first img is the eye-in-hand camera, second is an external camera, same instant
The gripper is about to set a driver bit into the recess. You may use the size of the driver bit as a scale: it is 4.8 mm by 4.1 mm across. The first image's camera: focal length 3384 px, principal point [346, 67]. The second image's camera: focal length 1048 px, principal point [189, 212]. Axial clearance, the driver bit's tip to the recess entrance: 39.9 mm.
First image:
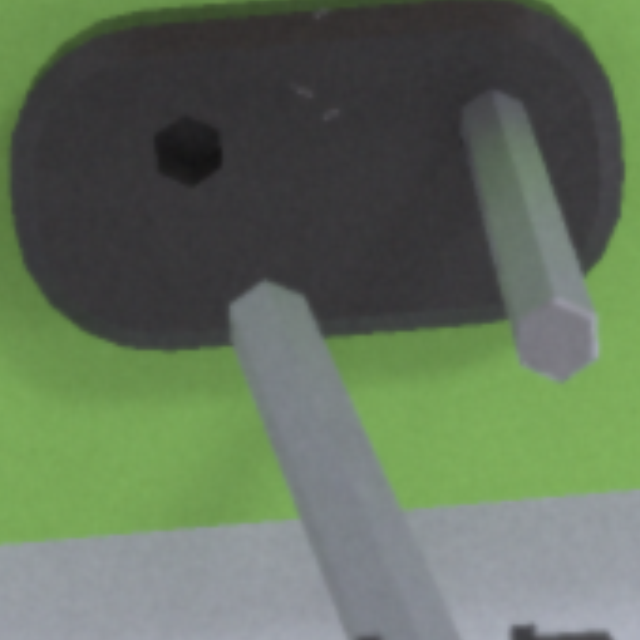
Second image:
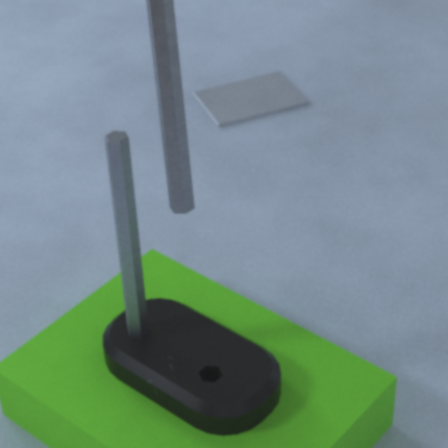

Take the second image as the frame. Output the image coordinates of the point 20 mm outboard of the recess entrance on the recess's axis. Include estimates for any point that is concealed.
[206, 301]
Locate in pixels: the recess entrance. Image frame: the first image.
[188, 151]
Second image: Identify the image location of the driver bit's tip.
[182, 209]
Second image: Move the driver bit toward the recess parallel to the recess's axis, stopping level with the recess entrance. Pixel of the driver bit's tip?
[193, 361]
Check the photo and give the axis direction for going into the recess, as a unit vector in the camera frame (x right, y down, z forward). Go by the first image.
[-0.02, -0.21, 0.98]
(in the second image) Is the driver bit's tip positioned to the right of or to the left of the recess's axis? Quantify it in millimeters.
3 mm left
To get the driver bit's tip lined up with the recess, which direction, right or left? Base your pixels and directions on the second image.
right
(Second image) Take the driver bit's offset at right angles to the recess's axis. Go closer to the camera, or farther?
Closer.
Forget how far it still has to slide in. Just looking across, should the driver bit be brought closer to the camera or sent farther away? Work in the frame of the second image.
closer
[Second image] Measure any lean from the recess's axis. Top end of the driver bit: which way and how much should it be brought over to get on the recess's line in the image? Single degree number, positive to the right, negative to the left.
2°
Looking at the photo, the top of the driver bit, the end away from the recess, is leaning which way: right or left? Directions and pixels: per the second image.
left
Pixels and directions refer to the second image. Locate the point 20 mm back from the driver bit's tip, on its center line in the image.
[171, 109]
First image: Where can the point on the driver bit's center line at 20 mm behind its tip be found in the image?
[328, 464]
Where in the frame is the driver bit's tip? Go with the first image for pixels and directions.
[267, 318]
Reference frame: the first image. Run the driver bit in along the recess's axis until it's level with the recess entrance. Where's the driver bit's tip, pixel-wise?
[266, 151]
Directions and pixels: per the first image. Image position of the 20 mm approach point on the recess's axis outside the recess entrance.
[181, 227]
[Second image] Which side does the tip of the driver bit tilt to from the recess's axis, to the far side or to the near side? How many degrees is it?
10° to the near side
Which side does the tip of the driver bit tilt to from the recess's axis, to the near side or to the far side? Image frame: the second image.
near side
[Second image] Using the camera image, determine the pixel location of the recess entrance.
[210, 373]
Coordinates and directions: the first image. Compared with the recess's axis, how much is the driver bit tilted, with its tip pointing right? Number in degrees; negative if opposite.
-9
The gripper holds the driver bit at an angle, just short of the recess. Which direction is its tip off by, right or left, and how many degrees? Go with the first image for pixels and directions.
Left, 9 degrees
